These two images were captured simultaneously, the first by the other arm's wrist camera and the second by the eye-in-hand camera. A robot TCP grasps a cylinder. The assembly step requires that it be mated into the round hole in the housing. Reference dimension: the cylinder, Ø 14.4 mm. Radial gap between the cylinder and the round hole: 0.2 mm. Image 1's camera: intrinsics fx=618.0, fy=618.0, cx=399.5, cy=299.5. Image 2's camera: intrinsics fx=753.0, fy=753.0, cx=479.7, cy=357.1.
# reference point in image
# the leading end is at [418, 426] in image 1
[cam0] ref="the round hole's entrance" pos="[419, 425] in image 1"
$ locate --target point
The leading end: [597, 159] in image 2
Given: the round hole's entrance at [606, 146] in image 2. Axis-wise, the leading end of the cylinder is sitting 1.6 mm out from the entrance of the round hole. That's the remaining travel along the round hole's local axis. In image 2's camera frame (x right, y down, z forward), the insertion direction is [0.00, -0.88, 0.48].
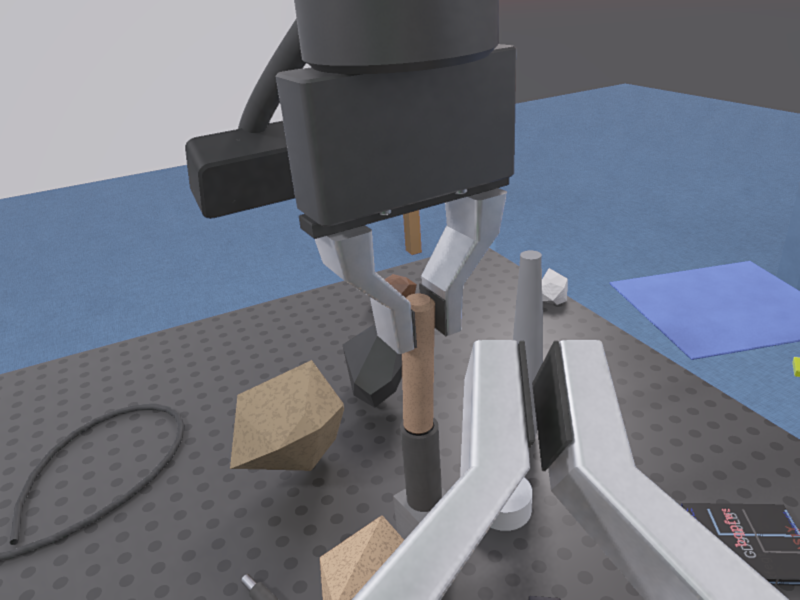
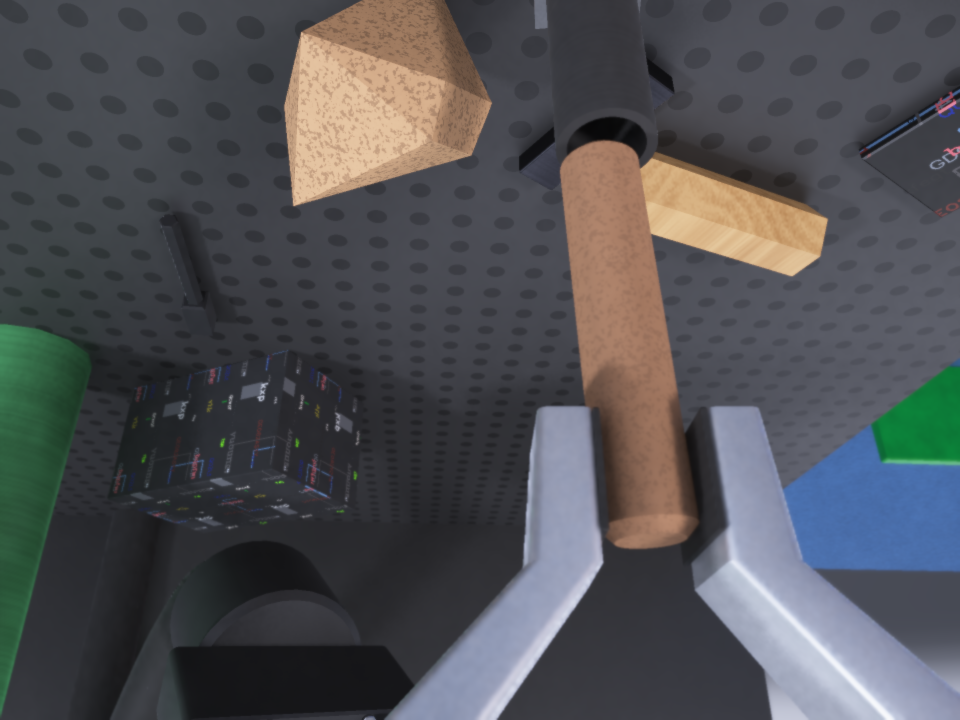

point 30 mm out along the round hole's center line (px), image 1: [415, 375]
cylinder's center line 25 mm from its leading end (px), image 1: [418, 384]
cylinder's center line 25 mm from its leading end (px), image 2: [613, 274]
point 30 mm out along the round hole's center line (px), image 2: [621, 281]
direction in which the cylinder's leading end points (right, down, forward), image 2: [-0.04, -0.90, 0.44]
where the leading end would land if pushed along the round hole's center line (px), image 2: [597, 153]
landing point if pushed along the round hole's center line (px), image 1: [418, 428]
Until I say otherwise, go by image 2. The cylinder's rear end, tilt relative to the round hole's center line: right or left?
right
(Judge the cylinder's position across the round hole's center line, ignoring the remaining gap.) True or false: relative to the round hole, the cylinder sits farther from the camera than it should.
True
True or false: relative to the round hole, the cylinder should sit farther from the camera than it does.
False
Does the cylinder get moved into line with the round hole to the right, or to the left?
right
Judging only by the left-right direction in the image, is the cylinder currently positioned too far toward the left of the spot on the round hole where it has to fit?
Yes
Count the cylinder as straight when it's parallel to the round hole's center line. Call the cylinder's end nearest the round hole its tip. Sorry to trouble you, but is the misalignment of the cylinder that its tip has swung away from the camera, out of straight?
No
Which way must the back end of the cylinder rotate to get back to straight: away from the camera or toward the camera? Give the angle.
Toward the camera, 2.8°
